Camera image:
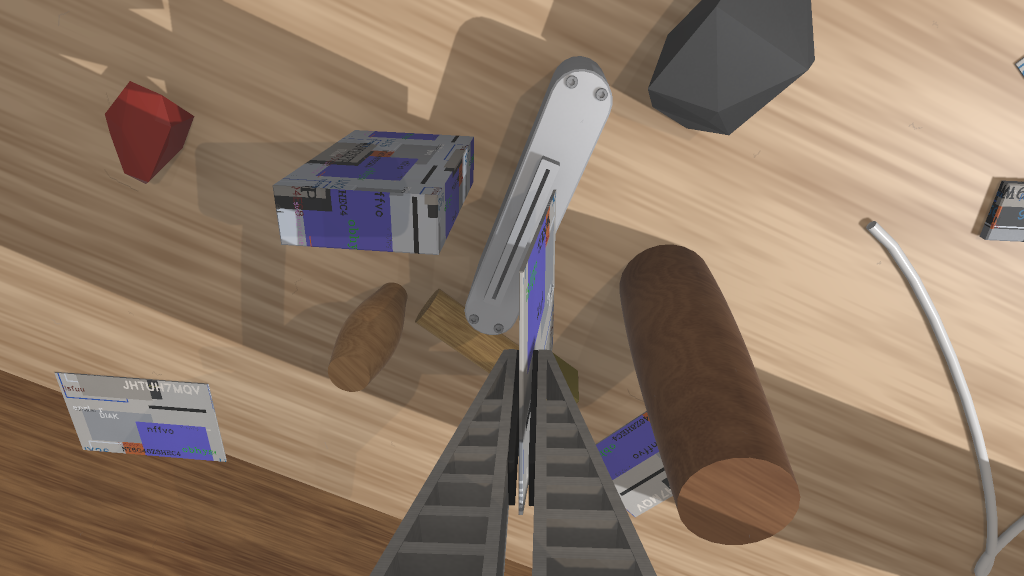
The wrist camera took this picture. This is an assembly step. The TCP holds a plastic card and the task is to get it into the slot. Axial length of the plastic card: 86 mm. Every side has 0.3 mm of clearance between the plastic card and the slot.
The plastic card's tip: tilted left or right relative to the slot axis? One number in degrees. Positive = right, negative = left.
4
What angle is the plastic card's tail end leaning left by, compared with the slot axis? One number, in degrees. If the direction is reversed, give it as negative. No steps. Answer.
4
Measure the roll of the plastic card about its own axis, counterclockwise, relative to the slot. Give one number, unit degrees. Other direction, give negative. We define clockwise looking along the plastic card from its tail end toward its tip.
22
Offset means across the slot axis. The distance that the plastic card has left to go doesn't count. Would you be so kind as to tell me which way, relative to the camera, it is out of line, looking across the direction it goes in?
Away from the camera
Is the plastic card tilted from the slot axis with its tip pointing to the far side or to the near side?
far side
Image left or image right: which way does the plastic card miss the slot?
Image right
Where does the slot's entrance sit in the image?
(519, 237)
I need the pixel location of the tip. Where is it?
(553, 270)
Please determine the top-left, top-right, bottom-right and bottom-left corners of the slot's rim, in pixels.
(545, 170), (549, 172), (496, 297), (492, 296)
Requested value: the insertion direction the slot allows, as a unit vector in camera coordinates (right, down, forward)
[0.08, -0.45, 0.89]
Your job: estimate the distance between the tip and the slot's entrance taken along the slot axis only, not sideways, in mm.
22.1 mm
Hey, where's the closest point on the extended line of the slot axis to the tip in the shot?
(514, 262)
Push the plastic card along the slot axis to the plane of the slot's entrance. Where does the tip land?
(554, 245)
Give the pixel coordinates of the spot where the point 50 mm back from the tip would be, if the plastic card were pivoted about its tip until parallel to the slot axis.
(549, 353)
